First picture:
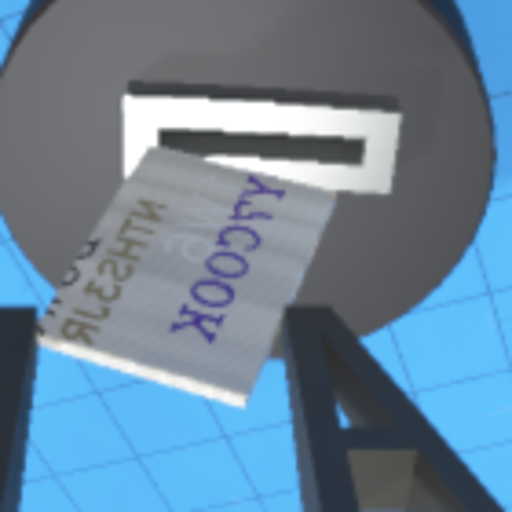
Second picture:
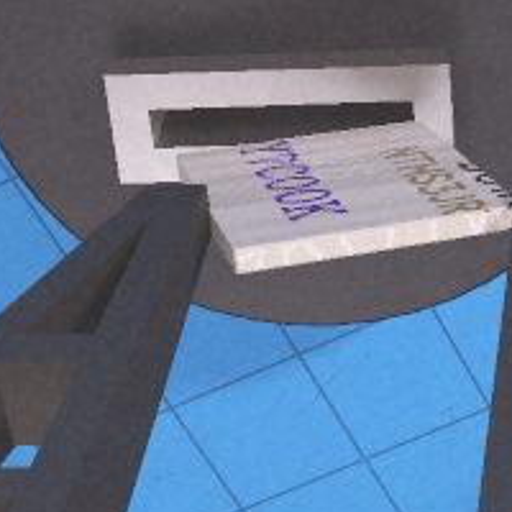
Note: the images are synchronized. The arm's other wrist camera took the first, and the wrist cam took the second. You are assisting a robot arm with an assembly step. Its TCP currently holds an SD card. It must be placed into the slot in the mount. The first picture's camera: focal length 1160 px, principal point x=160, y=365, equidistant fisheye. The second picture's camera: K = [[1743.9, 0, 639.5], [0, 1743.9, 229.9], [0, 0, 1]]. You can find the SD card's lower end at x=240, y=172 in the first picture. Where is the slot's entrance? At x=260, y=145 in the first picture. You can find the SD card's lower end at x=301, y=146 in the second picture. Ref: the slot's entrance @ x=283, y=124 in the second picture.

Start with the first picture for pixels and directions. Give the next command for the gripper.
Tilt the SD card's tail end 17° to the right and 10° nearer to the camera, pivoting on its leading end. Shift the SD card 2.3 mm to the right. Then guide it straight in.
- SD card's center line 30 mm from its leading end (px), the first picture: x=143, y=356
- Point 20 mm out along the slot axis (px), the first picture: x=256, y=240
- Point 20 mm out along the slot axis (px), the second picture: x=263, y=217
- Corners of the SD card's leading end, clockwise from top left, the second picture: x=175, y=153, x=419, y=119, x=421, y=140, x=177, y=174
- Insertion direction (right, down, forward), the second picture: [-0.09, -0.47, 0.88]
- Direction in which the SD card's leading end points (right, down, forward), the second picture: [-0.38, -0.28, 0.88]
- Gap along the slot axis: 5.9 mm
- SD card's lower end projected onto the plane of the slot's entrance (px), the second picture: x=306, y=121
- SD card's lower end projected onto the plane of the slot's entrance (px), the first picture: x=242, y=146
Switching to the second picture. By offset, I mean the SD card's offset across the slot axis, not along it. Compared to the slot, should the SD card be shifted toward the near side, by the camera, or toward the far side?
Toward the far side, 0.9 mm.
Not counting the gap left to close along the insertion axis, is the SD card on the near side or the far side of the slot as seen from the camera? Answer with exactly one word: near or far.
near
